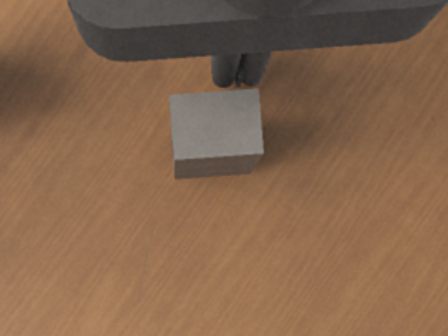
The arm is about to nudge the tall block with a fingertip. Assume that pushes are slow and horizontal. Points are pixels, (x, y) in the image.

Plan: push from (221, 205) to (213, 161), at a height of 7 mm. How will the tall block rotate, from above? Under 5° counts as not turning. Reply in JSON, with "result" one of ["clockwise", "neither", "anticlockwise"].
{"result": "neither"}
